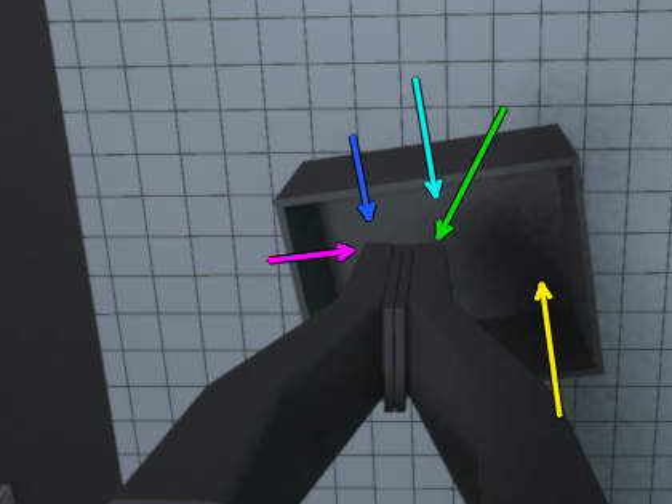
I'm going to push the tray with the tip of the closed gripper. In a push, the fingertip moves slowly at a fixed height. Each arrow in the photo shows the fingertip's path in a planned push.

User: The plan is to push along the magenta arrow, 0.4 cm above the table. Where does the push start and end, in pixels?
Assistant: From [270, 260] to [351, 250]

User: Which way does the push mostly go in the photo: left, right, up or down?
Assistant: right

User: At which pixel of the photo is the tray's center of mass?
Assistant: [444, 254]

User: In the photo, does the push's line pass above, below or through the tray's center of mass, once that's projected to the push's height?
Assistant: Through it

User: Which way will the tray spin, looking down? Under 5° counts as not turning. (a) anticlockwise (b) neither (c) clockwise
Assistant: b
